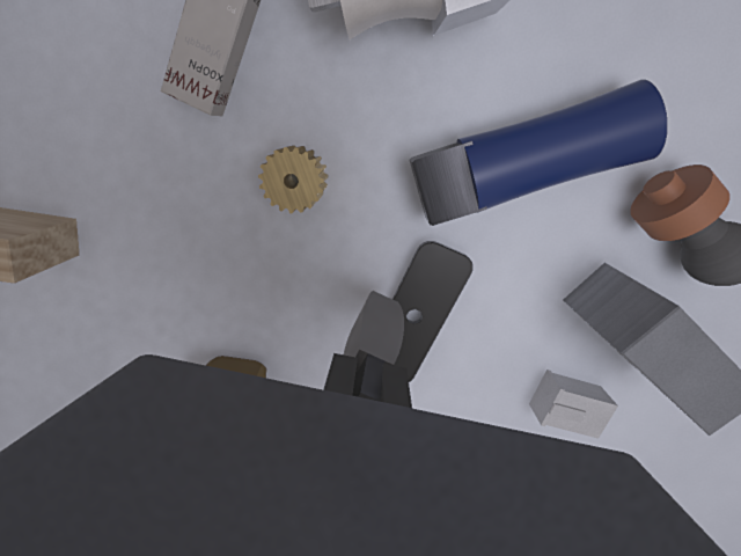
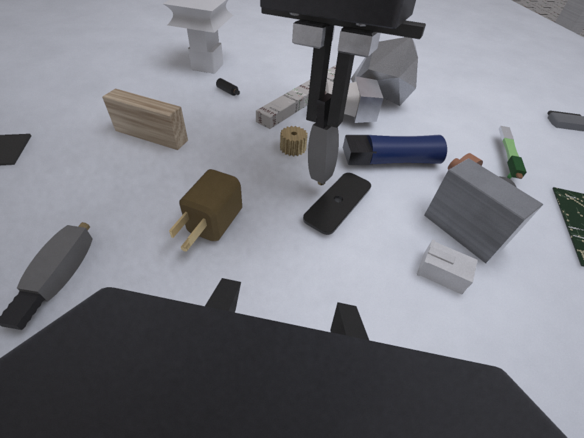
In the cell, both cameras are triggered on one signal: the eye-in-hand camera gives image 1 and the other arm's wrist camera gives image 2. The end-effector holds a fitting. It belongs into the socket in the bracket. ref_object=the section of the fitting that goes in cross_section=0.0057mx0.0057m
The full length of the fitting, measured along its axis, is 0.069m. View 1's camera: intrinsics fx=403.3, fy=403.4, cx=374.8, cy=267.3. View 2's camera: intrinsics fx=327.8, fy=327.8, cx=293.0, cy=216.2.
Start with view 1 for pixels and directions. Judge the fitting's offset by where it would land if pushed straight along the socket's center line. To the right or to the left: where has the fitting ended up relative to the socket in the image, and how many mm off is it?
To the left, 14 mm

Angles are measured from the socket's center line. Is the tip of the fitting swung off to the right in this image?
Yes.

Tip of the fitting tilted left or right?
Right

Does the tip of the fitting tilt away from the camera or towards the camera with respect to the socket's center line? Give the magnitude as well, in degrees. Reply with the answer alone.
1° away

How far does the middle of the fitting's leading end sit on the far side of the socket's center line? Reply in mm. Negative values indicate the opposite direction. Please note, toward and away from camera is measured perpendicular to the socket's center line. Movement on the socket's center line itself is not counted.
-11

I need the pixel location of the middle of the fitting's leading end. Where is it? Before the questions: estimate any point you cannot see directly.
(380, 302)

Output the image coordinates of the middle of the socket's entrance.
(414, 317)

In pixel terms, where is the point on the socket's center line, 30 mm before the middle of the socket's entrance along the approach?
(422, 354)

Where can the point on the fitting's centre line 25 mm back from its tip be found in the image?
(375, 331)

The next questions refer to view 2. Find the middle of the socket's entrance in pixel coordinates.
(338, 198)

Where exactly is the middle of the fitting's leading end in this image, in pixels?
(321, 183)

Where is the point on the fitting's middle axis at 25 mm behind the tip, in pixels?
(322, 156)

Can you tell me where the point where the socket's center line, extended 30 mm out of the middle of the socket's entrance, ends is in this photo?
(345, 167)

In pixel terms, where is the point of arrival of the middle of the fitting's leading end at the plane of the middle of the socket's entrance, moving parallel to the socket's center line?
(320, 187)

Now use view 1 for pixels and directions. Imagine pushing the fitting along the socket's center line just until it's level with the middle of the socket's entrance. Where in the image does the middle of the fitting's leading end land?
(379, 298)
